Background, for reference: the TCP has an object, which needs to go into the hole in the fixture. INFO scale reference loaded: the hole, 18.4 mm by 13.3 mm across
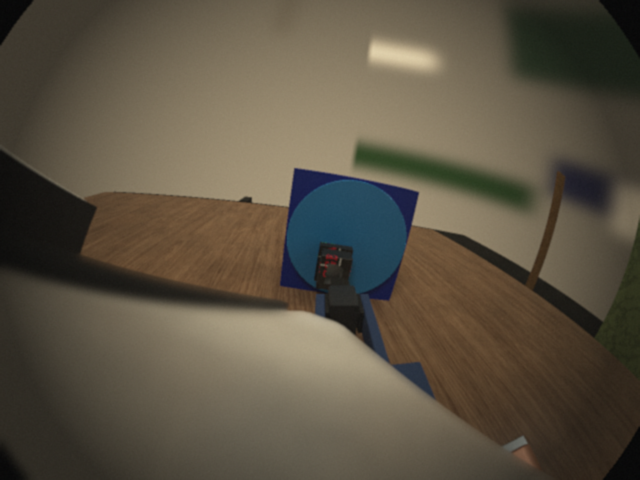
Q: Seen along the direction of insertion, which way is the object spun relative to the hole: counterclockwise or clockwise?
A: It's spun counterclockwise.
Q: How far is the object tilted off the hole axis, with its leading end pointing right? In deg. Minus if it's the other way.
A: 0
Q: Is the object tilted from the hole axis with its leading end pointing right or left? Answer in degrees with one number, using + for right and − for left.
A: 0
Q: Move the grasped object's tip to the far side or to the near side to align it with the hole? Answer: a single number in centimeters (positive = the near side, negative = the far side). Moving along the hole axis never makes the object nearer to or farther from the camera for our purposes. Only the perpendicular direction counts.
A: -0.04
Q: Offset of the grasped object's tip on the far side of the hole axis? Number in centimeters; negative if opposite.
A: -0.04
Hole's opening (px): (334, 274)
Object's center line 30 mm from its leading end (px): (342, 312)
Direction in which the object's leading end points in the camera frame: [0.03, -0.31, 0.95]
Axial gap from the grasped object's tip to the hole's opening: 2.47 cm
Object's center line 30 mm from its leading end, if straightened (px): (342, 312)
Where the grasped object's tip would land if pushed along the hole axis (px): (337, 273)
